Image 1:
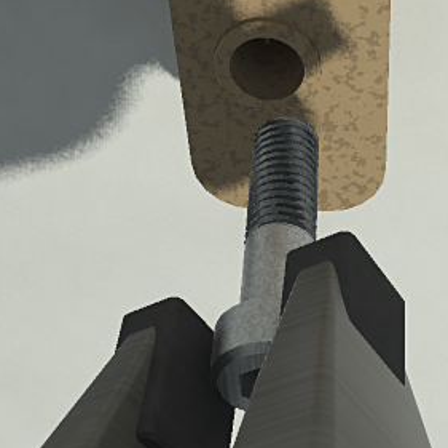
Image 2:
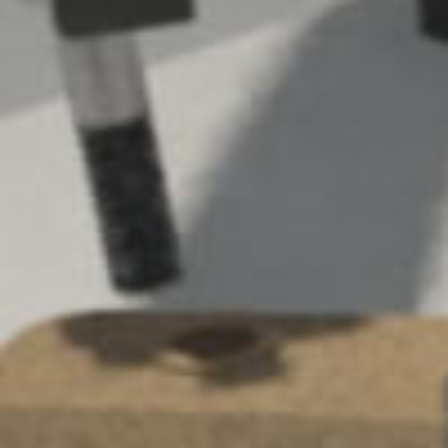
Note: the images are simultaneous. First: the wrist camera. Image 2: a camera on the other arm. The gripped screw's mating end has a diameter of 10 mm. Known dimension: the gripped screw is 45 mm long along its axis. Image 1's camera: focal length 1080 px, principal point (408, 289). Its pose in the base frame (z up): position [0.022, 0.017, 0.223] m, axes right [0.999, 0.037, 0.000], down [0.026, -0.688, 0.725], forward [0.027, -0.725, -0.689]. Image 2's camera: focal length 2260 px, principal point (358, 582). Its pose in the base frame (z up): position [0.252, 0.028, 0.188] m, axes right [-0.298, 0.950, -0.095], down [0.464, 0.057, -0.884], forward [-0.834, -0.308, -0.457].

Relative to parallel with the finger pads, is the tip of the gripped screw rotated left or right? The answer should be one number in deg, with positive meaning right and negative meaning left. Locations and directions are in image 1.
0
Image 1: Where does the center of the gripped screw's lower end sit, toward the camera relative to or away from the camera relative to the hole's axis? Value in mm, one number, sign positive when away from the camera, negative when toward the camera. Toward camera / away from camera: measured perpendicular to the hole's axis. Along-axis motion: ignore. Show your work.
Image 1: tip at (286, 139), hole at (267, 69)
Image 2: tip at (148, 283), hole at (214, 340)
Let g be the gap along the axis, d the offset away from image 1's camera, and s the offset to the right in image 1
s ≈ 4.4 mm
In image 1 it looks 9.7 mm out along the axis: 0.58 g + 0.81 d - 0.02 s = 9.7
In image 2 it looks 8.0 mm out along the axis: 0.94 g + 0.19 d - 0.3 s = 8.0
Solving: g = 8.7 mm, d = 5.8 mm
Answer: 5.8
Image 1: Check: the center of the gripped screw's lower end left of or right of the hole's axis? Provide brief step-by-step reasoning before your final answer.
Tip at (286, 139), hole at (267, 69)
Gap along the axis ≈ 8.8 mm
Pushed straight in, it lands at (291, 104)
Its miss has a component of 28.6 px right
Scale that way ≈ 6.55 px/mm
Offset = 28.6 / 6.55 = 4.4 mm
Answer: right
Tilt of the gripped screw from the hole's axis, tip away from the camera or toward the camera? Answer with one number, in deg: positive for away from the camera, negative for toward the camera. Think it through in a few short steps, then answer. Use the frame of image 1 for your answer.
If it were straight, the gripped screw would be seen about 39° from end-on
It's seen about 42° from end-on
Its tail end leans 42 - 39 = 3° away from the camera, so its tip points toward the camera
Answer: -3
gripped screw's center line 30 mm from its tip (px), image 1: (277, 292)
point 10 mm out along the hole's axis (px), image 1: (260, 109)
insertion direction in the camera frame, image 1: [0.00, -0.73, 0.69]
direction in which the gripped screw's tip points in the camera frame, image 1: [-0.03, -0.76, 0.65]
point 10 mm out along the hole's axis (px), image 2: (204, 265)
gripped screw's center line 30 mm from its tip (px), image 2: (97, 47)
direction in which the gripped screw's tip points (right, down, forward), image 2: [0.16, 0.87, 0.47]
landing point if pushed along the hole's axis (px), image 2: (158, 349)
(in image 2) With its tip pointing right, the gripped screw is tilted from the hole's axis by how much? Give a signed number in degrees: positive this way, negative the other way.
4
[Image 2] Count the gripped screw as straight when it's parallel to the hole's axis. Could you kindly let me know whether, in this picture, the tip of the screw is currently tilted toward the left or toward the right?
The tip is tilted toward the right.
